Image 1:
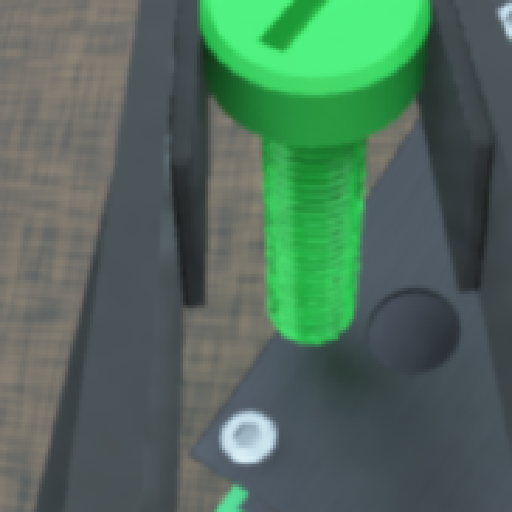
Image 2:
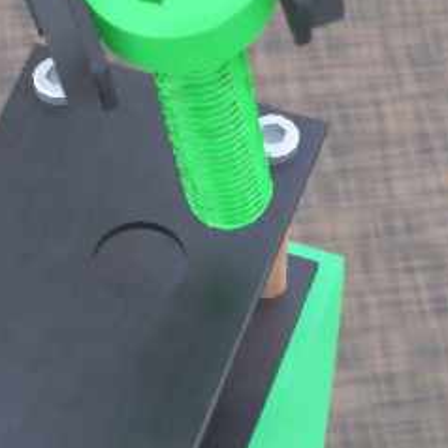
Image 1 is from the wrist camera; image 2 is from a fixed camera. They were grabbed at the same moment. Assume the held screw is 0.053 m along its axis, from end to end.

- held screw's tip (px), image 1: (311, 308)
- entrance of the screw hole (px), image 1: (413, 330)
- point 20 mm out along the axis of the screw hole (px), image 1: (401, 266)
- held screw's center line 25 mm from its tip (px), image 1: (313, 188)
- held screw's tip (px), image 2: (229, 193)
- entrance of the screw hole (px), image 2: (139, 260)
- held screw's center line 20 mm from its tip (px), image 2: (210, 110)
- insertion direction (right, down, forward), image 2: [0.03, 0.51, 0.86]
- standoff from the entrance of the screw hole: 10.1 mm
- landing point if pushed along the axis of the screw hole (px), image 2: (229, 241)
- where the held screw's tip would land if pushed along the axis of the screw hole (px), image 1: (322, 337)

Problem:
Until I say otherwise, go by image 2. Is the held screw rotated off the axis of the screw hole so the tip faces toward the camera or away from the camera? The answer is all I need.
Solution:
away

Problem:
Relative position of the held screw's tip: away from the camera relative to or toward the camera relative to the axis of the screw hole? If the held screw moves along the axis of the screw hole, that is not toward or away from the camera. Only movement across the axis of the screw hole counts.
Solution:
away

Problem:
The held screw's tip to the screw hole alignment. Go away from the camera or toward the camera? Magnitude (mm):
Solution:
2.5 mm toward

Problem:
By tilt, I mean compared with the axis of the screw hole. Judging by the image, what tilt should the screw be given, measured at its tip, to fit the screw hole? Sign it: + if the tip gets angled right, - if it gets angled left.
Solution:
-7°

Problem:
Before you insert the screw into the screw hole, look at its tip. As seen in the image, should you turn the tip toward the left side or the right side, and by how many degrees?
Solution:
The left side, 7 degrees

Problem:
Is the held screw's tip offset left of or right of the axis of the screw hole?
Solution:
right

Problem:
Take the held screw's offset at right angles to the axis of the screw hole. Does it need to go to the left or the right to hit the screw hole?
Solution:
left

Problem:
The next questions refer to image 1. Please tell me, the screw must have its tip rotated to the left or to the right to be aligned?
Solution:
To the right.

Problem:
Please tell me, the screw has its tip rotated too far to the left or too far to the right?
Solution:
Too far to the left.
